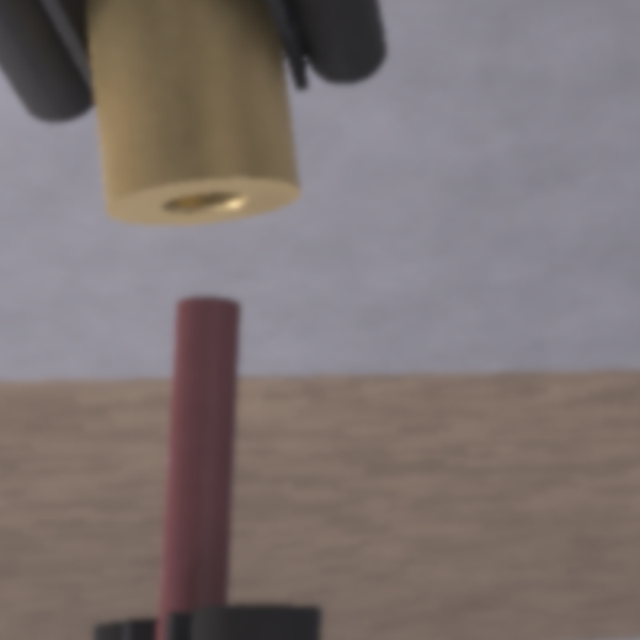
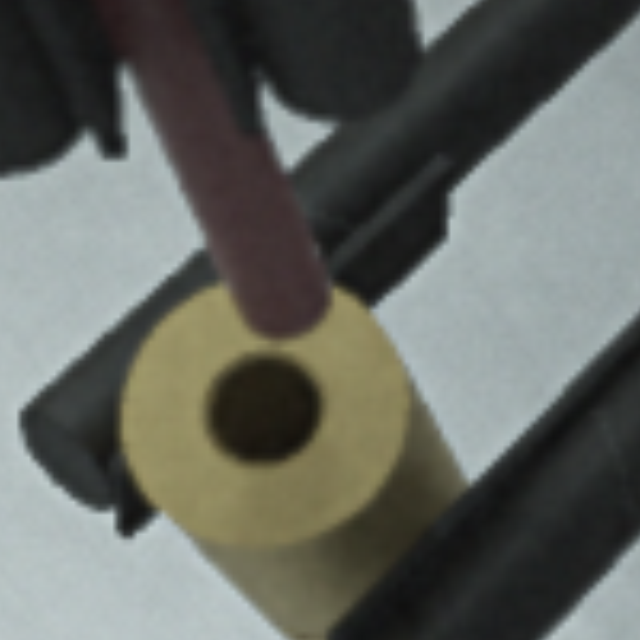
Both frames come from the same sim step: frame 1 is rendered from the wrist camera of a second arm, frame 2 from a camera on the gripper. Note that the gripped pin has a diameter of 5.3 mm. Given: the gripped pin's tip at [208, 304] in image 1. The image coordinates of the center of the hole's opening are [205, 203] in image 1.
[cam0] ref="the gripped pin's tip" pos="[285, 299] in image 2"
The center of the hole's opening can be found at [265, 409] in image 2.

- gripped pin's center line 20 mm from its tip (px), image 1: [196, 545]
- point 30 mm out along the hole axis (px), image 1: [243, 545]
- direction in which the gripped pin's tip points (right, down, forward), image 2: [-0.01, 0.47, 0.88]
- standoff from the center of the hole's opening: 10 mm
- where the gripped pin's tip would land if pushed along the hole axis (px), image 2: [318, 351]
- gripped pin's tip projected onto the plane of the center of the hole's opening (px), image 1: [196, 191]
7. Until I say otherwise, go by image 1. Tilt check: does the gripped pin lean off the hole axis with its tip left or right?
right
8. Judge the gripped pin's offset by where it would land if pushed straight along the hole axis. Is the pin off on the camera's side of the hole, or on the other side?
the camera's side
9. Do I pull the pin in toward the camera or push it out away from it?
Push it out away from the camera, 4 mm.
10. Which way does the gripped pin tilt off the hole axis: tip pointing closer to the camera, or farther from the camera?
farther
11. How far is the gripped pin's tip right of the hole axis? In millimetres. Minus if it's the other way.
-1
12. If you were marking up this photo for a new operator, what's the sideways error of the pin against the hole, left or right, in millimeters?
Left, 1 mm
